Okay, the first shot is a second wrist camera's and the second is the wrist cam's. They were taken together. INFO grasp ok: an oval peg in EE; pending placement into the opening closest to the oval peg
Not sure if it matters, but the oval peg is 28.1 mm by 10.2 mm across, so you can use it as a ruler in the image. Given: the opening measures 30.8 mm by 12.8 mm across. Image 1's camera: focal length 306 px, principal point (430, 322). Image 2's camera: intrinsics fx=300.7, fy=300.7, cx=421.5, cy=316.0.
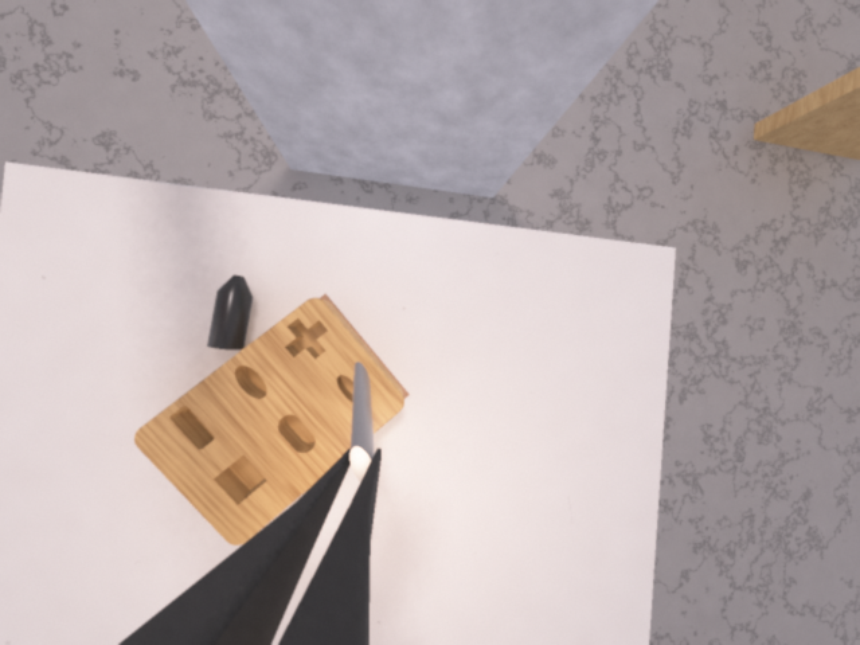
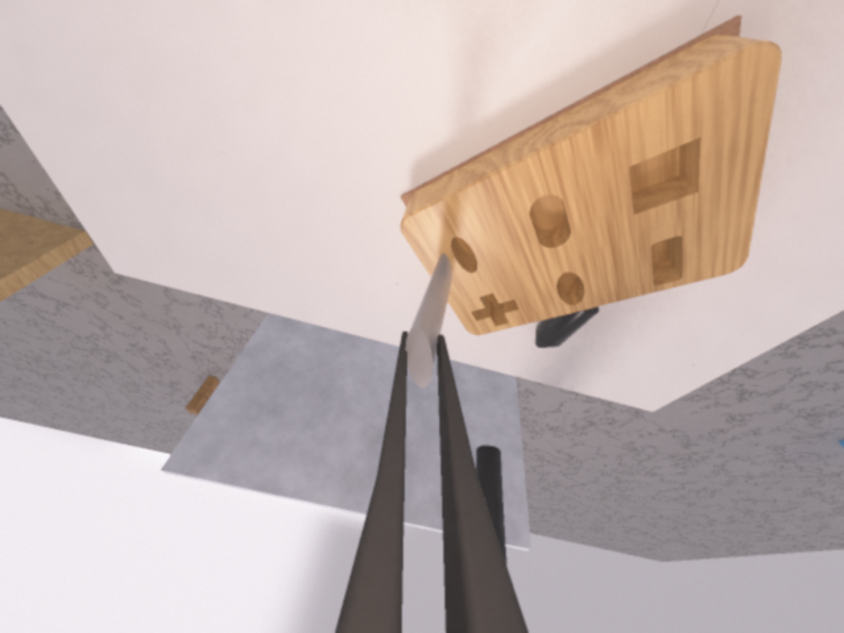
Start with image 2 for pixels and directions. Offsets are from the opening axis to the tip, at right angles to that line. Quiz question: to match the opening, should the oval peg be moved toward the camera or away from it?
Toward it
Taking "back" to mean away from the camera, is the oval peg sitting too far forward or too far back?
too far back
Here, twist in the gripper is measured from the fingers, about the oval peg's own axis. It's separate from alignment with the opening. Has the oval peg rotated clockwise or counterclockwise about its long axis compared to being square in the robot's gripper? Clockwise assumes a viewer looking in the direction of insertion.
counterclockwise
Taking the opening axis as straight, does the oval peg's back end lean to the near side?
yes
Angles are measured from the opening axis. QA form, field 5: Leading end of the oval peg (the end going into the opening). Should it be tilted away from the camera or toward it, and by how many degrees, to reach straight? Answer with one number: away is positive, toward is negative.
-18.5°
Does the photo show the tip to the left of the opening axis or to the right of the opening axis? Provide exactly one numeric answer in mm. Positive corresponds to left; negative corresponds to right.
12.0
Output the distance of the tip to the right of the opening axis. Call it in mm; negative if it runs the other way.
-12.0
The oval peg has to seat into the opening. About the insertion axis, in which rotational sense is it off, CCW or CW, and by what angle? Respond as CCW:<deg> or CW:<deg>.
CW:21.9
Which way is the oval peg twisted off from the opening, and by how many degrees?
Clockwise, 21.9°
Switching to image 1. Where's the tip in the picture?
(362, 376)
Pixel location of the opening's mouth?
(350, 390)
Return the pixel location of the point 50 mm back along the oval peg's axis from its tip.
(362, 412)
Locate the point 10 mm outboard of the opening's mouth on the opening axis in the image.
(348, 392)
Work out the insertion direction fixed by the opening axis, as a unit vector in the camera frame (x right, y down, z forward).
[-0.14, 0.00, 0.99]
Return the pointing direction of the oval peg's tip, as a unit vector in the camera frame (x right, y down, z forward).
[-0.21, -0.31, 0.93]
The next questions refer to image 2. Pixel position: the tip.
(444, 274)
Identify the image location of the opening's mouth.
(464, 255)
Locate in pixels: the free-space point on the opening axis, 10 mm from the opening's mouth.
(463, 264)
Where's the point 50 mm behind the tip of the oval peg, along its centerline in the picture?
(435, 305)
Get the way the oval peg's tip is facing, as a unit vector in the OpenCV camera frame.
[0.16, -0.46, 0.87]
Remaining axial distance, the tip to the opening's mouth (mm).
7.9 mm
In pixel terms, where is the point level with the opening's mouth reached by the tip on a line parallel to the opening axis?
(445, 266)
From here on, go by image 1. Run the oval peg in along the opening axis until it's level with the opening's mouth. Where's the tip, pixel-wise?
(363, 375)
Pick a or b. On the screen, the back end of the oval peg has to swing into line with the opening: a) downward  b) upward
b
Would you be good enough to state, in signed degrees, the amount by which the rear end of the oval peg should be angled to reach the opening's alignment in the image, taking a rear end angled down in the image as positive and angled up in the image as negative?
-18.0°
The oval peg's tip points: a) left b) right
a
